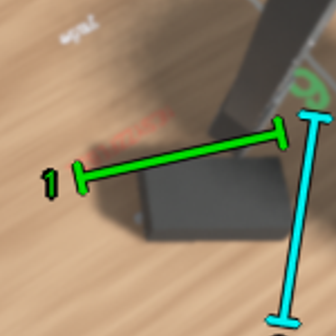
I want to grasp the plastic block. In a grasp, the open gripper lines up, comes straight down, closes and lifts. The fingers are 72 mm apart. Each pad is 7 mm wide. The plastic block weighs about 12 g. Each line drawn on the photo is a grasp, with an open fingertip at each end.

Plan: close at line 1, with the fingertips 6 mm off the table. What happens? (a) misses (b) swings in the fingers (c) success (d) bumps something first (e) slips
e
